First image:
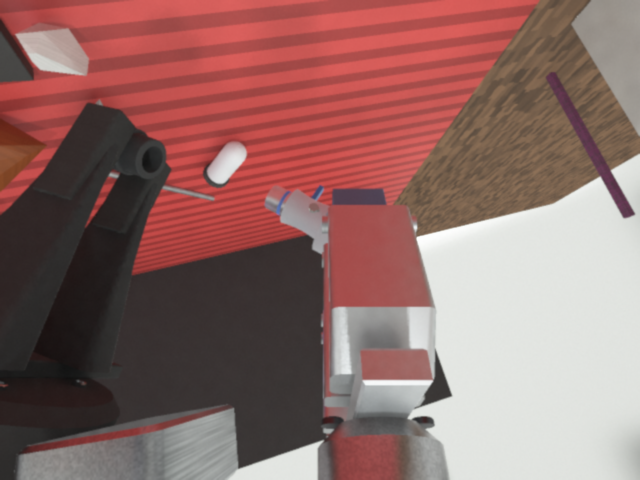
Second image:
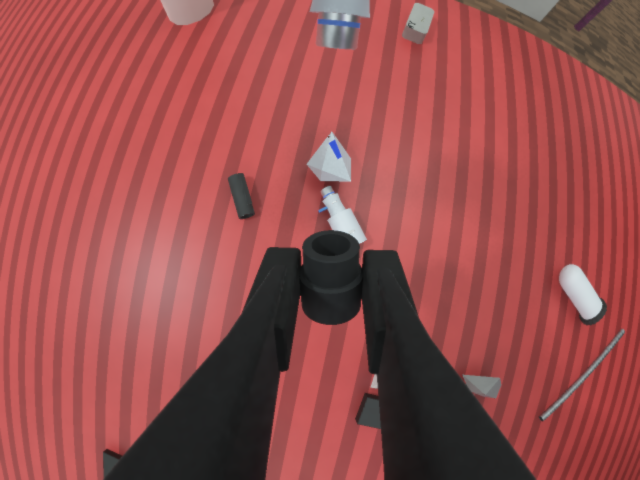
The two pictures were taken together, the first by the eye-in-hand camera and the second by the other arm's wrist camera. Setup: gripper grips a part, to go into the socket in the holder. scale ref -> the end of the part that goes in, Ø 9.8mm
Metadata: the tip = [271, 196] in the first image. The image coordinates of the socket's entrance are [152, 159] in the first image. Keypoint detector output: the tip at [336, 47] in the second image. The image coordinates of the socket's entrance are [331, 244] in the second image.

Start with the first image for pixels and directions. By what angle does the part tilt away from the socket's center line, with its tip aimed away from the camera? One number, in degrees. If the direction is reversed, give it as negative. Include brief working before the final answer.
If it were straight, the part would be seen about 67° from end-on
It's seen about 71° from end-on
Its rear end leans 71 - 67 = 4° away from the camera, so its tip points toward the camera
So: -4

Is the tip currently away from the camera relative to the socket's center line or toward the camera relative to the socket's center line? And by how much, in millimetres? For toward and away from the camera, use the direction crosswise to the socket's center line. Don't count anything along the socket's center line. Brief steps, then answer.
The first image: tip at [271, 196], socket at [152, 159]
The second image: tip at [336, 47], socket at [331, 244]
Let g be the gap along the axis, d the offset away from the first image's camera, and s the offset downward in the first image
s ≈ -3.5 mm
In the first image it looks 42.1 mm out along the axis: 0.76 g + 0.65 d + 0.01 s = 42.1
In the second image it looks 1.6 mm across the axis (right is positive): 0.94 d + 0.33 s = 1.6
Solving: g = 52.9 mm, d = 2.9 mm
So: Away, 2.9 mm

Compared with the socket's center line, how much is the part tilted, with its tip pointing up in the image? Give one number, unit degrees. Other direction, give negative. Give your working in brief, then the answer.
Tip at [271, 196]
20 mm back along its center line: [317, 220]
If it were straight, that would be at [318, 214]
The difference has a component of 5.6 px down in the image
At about 2.72 px/mm, that's 5.6 / 2.72 = 2.1 mm
Its rear end leans asin(2.1 / 20) = 6° that way, so its tip points up in the image
So: 6
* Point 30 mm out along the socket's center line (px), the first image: [213, 183]
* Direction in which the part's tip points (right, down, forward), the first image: [-0.87, -0.46, 0.16]
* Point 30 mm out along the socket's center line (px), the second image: [330, 141]
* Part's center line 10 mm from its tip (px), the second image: [340, 7]
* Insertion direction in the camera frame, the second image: [0.01, 0.83, 0.56]
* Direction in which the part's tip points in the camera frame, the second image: [-0.09, 0.78, 0.62]
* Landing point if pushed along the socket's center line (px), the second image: [336, 236]
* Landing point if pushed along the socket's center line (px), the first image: [160, 153]

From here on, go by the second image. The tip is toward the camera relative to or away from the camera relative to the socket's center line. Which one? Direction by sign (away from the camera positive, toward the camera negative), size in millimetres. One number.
4.2
